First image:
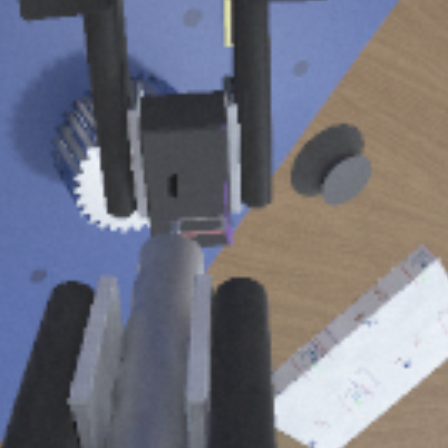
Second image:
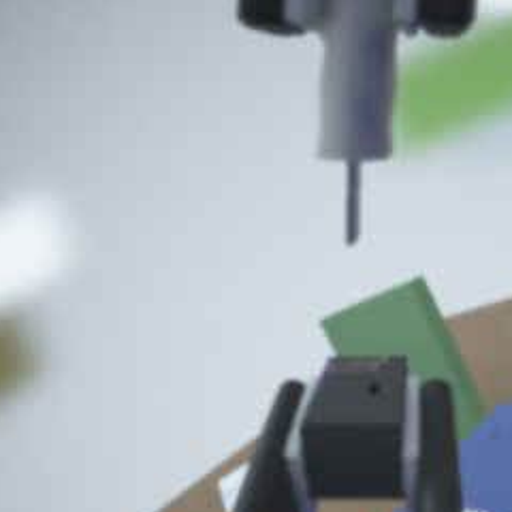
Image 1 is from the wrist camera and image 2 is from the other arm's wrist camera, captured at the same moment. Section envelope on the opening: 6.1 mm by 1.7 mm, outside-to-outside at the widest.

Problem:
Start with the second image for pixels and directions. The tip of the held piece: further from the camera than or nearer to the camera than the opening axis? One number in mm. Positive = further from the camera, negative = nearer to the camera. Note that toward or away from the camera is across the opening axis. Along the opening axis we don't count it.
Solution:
-10.4
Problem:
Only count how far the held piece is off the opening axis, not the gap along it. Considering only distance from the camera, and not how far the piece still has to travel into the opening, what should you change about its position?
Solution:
Move it farther from the camera
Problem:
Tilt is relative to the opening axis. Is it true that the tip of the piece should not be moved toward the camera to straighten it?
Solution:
No
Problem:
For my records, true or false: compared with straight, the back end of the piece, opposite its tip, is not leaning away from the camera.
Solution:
True
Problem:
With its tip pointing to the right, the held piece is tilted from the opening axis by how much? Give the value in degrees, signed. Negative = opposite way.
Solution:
-3
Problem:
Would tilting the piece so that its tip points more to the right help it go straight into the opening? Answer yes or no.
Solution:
yes
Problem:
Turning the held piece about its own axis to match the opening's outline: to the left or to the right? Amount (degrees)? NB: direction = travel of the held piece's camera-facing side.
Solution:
5° right
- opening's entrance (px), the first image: (172, 187)
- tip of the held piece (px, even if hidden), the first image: (176, 229)
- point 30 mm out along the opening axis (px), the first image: (173, 280)
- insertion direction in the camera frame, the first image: [-0.10, -0.69, 0.72]
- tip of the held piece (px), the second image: (353, 241)
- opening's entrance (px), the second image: (374, 387)
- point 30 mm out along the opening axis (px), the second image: (369, 227)
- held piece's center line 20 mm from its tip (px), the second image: (356, 108)
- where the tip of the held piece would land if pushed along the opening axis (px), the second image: (362, 414)
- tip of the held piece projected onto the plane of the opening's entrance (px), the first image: (175, 143)
